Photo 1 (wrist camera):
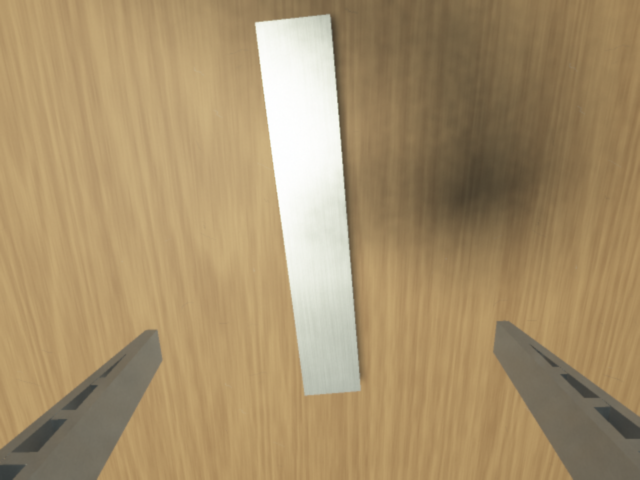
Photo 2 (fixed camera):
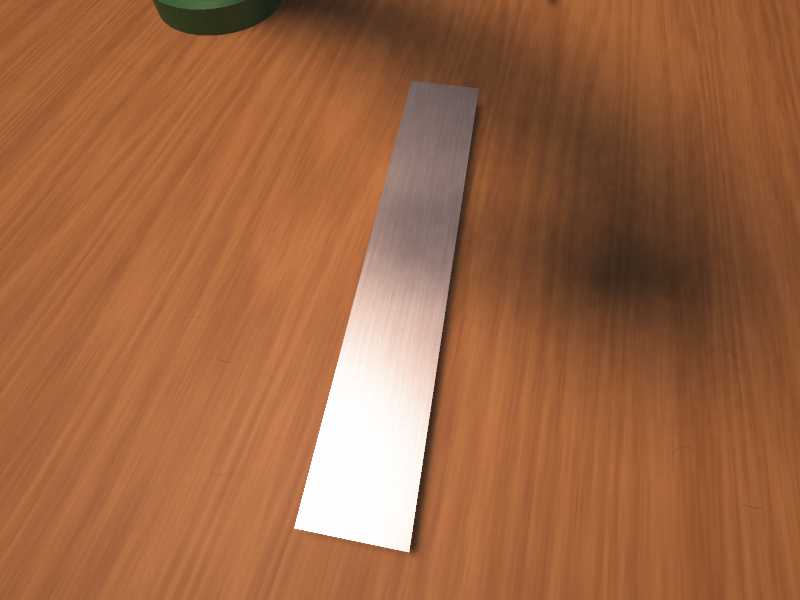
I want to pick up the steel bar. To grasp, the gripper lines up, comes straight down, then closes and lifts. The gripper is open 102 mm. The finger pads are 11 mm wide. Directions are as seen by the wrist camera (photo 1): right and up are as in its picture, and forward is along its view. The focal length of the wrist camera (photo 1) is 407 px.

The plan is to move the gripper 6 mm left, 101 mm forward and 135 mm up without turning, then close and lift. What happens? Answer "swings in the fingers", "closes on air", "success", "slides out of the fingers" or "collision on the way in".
swings in the fingers

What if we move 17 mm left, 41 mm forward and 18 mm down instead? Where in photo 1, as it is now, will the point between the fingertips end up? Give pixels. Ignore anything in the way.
(283, 359)

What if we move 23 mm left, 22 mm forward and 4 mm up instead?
(262, 313)

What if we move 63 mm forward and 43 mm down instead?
(324, 400)

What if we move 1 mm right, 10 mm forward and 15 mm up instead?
(329, 287)

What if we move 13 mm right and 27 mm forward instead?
(361, 322)

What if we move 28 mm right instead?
(418, 340)

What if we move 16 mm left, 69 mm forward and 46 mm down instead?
(291, 402)

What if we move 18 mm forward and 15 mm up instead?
(325, 284)
